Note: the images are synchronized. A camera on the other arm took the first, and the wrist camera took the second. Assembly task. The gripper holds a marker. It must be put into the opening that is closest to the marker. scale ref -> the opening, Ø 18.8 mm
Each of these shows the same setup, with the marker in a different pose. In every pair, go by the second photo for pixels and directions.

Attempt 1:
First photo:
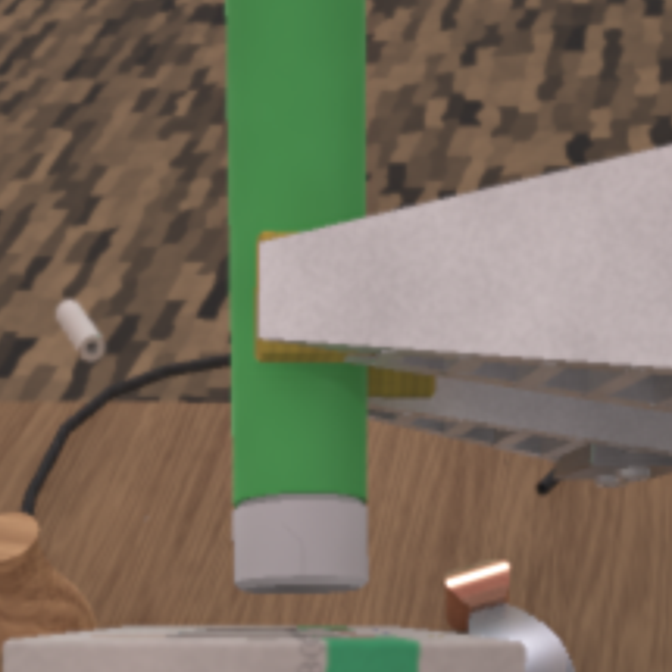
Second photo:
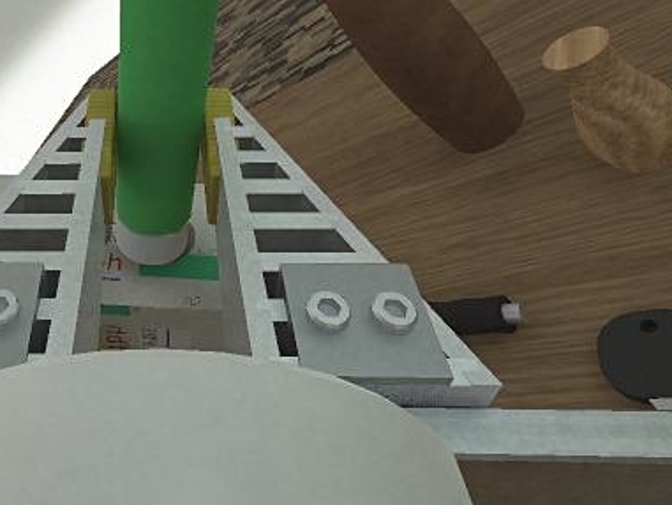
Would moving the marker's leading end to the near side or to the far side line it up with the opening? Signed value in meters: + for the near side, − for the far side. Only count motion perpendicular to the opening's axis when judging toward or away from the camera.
-0.0058

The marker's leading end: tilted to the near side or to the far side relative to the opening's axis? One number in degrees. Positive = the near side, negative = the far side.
0.7

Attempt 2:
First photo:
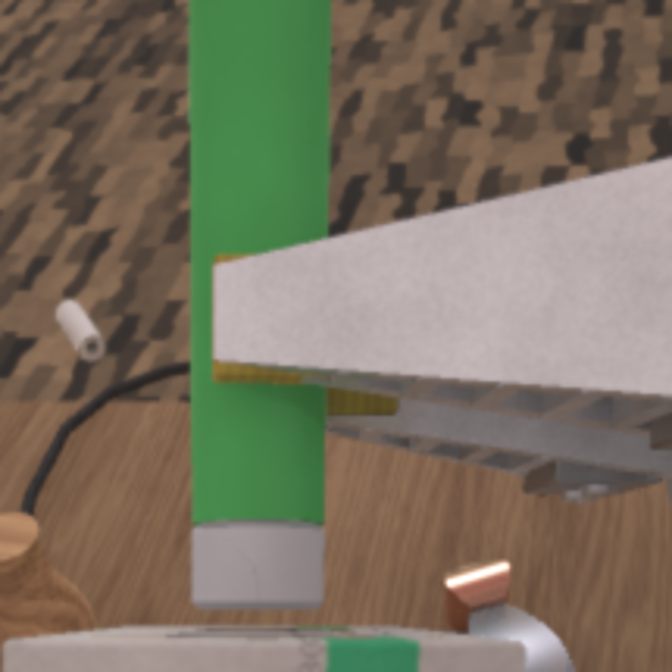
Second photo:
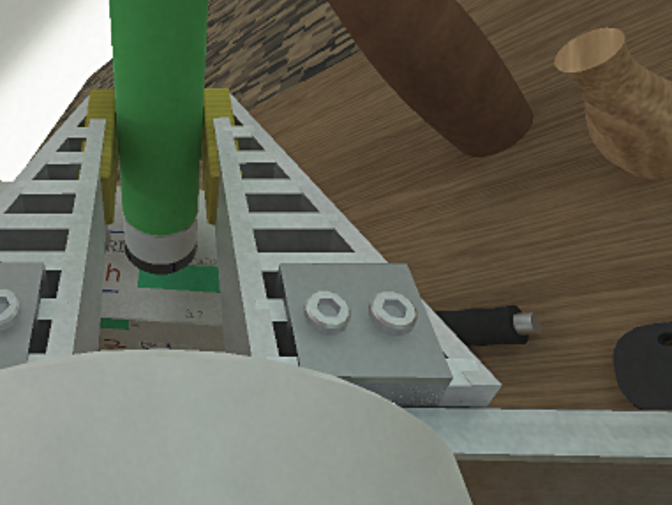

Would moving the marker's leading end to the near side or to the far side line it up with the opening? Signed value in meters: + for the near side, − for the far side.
0.0000

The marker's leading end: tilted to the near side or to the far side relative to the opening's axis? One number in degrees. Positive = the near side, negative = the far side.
0.0
